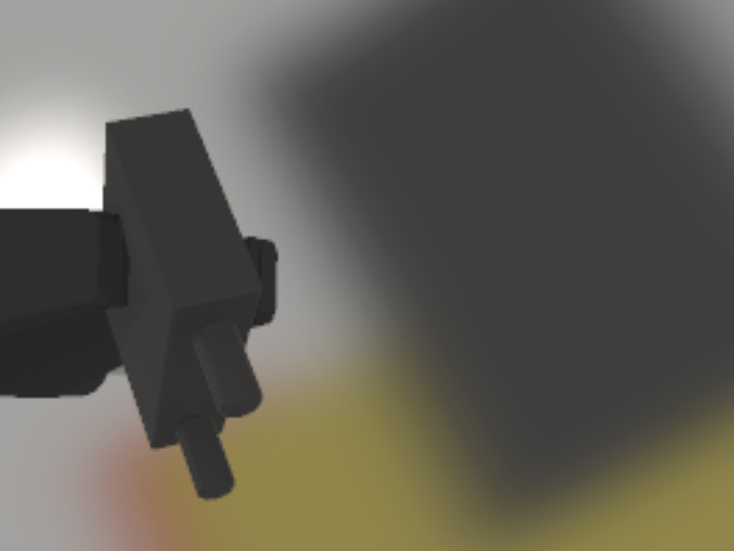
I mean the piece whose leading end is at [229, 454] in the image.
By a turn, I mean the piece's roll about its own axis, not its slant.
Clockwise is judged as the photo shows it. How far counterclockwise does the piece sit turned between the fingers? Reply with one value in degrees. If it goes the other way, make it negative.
30

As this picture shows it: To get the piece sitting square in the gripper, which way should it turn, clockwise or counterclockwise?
Clockwise

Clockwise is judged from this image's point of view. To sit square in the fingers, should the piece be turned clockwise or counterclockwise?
Clockwise

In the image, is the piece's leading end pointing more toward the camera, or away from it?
Toward

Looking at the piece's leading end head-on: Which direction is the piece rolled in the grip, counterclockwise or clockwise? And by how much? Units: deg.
Counterclockwise, 30°
